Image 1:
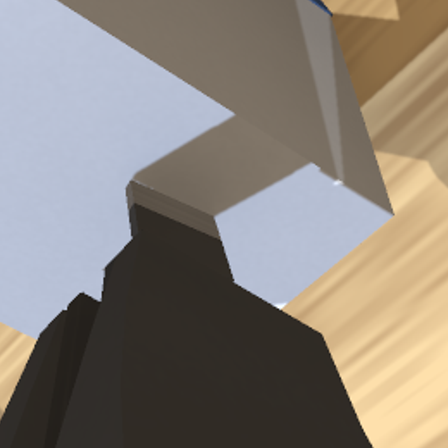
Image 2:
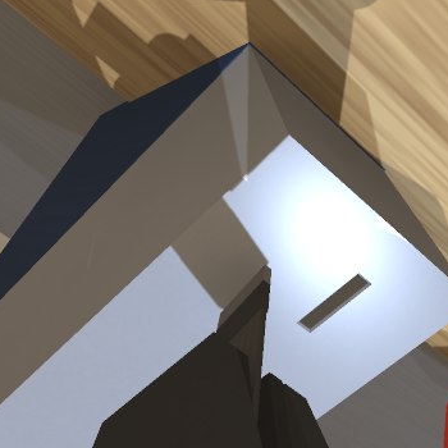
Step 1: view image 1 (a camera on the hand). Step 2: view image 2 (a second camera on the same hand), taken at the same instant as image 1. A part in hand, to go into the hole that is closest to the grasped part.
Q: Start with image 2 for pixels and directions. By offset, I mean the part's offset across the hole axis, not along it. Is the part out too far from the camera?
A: No

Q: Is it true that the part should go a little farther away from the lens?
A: Yes

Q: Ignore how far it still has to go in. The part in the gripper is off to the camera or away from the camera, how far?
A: To the camera, 6 mm.

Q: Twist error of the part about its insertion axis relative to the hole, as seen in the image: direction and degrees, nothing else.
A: counterclockwise 6.7°

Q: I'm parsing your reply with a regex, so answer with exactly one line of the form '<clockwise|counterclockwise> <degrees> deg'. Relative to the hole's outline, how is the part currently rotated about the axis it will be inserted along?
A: counterclockwise 6.7 deg

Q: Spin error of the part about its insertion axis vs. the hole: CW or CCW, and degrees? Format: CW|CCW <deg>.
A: CCW 6.7

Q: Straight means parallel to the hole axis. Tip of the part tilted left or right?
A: Right

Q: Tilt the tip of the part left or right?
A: Left

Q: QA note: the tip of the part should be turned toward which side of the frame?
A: Left

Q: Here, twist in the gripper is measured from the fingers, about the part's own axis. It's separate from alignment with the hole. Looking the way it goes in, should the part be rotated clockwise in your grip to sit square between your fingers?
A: Yes

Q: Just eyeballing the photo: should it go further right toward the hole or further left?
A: It should go further right.

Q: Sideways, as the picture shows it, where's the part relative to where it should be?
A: Too far left

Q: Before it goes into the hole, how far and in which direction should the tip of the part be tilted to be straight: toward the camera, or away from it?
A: 12.1° toward the camera
